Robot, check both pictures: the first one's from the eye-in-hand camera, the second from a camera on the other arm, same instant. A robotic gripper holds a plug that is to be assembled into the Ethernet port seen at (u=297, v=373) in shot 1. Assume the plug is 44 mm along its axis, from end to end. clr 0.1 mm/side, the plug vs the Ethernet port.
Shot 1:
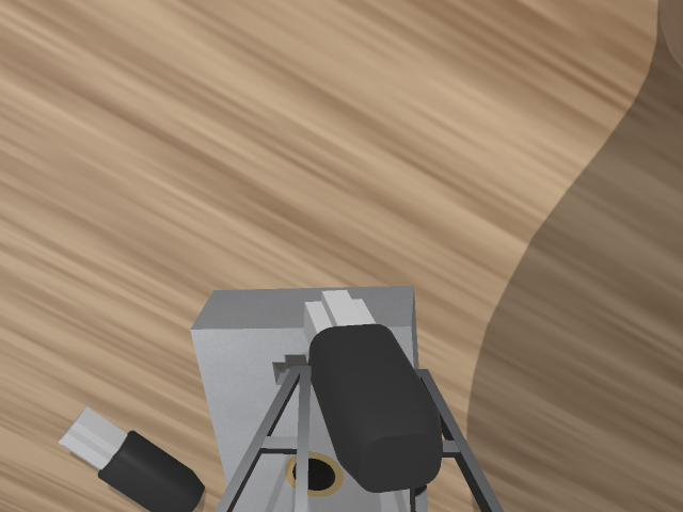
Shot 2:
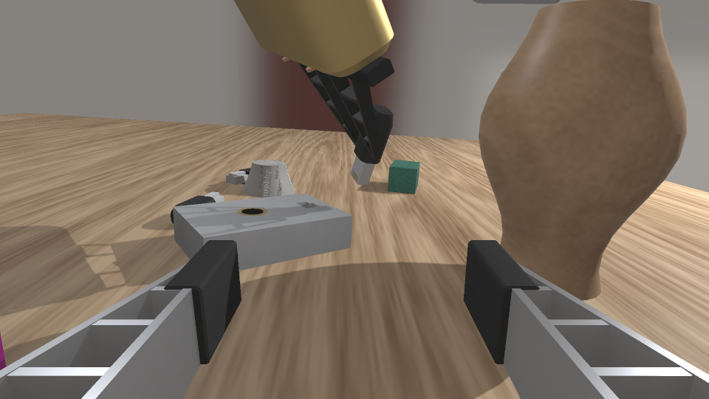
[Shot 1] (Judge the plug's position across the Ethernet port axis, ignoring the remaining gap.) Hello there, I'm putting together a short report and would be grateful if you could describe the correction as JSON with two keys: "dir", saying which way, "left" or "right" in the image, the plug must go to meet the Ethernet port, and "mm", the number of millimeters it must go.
{"dir": "left", "mm": 4}
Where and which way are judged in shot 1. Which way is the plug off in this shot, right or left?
It's off to the right.
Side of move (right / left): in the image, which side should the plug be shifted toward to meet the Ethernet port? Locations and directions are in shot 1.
Left
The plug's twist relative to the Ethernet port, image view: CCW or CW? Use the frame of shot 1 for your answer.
CW
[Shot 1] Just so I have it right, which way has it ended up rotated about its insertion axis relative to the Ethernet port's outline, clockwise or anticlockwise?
Clockwise
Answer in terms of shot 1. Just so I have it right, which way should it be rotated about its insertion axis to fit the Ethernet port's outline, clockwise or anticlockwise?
Anticlockwise
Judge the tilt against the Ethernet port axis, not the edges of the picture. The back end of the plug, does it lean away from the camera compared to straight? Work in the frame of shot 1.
No
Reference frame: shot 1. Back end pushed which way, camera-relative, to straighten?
Away from the camera.
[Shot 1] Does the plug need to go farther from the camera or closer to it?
Farther from the camera, by 30 mm.
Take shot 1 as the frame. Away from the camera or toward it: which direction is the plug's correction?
Away from the camera.
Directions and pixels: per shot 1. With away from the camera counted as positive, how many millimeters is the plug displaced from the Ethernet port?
-30 mm
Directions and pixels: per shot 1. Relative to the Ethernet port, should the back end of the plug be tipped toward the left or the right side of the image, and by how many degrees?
Toward the left side, 19 degrees
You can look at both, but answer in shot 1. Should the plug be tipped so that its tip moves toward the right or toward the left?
Its tip should move toward the right.
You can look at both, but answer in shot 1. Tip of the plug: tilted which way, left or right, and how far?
19° to the left
